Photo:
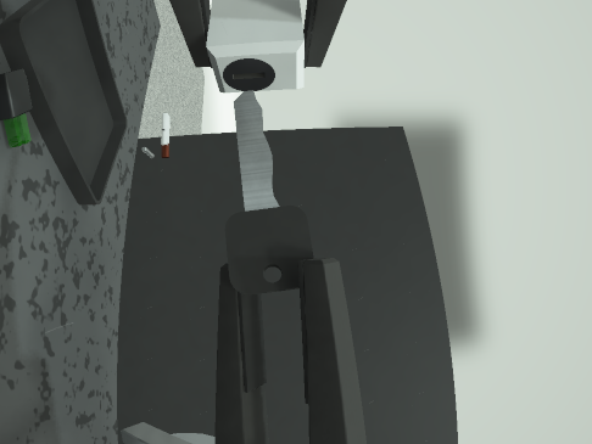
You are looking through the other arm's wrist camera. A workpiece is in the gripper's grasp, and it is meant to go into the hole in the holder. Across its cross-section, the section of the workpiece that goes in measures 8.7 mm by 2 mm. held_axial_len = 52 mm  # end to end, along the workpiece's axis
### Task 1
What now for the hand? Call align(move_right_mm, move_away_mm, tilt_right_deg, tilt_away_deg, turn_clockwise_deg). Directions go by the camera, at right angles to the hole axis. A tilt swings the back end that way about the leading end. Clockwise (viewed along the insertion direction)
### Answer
align(-0.1, 0.0, -6, 1, -2)
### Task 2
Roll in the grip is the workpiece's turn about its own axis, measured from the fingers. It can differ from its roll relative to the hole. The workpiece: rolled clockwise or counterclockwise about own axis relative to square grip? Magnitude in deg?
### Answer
Clockwise, 32°
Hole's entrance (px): [249, 75]
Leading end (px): [249, 93]
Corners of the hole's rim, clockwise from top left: [232, 74], [264, 72], [265, 77], [233, 79]
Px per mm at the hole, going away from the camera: 2.3
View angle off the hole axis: 50°
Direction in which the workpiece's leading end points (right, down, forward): [-0.11, -0.91, 0.40]
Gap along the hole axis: 6.1 mm
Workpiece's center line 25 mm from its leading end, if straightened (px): [248, 177]
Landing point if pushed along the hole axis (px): [249, 75]
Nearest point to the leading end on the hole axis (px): [248, 93]
